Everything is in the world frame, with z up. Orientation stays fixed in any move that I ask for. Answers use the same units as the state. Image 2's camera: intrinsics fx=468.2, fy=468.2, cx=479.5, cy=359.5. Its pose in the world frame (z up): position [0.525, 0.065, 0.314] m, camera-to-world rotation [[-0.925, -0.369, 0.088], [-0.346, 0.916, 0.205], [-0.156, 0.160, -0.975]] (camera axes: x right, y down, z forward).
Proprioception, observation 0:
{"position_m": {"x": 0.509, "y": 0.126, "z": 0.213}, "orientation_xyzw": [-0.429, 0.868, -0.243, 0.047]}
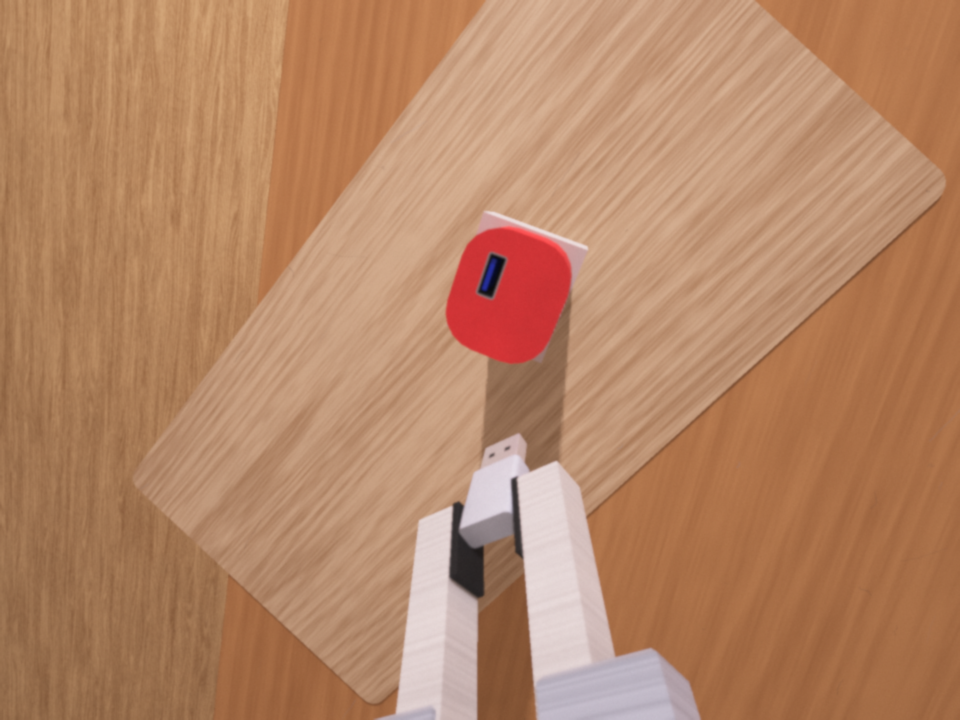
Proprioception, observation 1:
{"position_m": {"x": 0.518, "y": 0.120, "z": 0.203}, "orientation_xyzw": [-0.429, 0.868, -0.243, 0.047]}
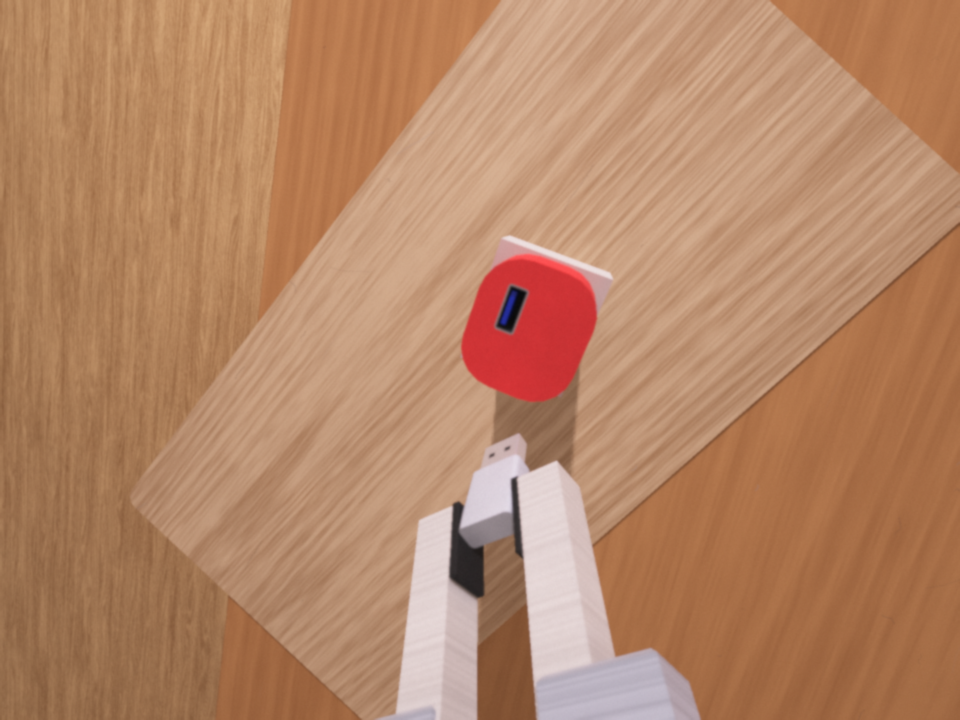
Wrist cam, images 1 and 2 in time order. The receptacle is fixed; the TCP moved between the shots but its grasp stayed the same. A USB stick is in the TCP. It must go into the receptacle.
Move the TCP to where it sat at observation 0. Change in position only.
{"x": -0.009, "y": 0.006, "z": 0.010}
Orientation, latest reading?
[-0.429, 0.868, -0.243, 0.047]
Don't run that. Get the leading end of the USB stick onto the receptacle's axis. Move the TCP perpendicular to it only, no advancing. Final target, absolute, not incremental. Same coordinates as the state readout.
{"x": 0.531, "y": 0.082, "z": 0.209}
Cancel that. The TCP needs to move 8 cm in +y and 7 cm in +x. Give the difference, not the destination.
{"x": 0.070, "y": 0.080, "z": 0.000}
